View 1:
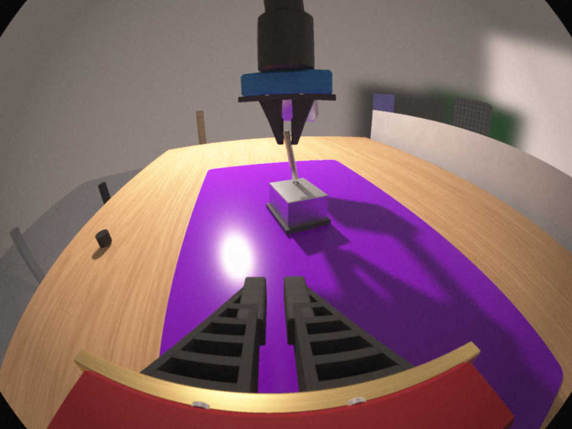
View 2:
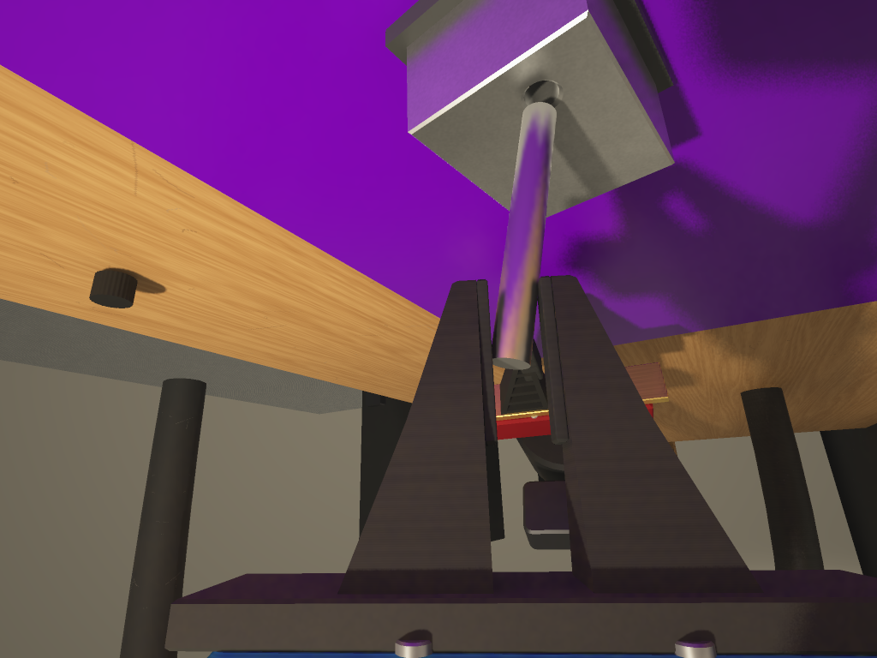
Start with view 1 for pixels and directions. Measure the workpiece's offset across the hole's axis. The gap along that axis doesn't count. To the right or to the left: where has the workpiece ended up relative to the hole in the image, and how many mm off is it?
To the left, 1.0 mm
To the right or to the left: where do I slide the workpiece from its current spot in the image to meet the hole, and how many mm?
To the right, 1.0 mm
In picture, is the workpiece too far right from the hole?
No
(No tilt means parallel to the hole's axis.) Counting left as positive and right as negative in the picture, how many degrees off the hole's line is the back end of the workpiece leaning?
11°
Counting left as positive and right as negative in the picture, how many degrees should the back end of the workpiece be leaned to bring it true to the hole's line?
-11°
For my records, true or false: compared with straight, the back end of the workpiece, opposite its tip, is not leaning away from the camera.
False
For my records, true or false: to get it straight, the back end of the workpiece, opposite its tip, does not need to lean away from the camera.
True
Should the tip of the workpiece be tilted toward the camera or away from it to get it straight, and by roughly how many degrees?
Away from the camera, 2°
